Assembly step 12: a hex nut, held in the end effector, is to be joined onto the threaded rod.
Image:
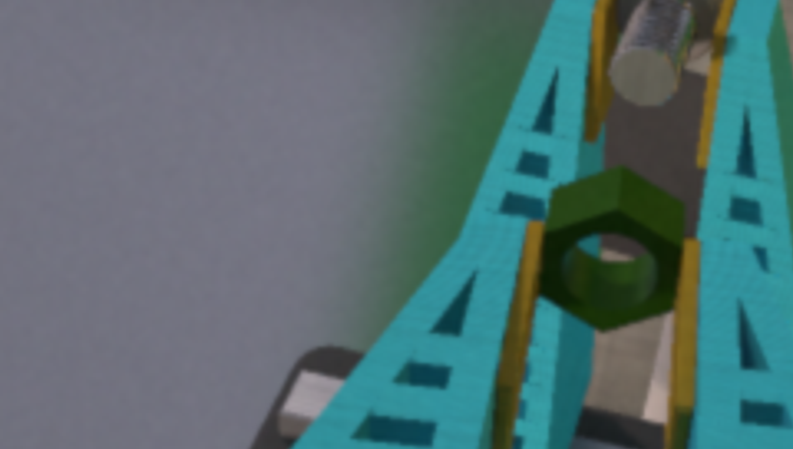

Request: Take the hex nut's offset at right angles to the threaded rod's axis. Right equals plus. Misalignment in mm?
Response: 2.8 mm
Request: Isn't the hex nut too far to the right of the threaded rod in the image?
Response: Yes
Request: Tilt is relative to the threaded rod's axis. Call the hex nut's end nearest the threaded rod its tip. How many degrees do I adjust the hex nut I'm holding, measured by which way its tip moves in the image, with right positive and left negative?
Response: 9°
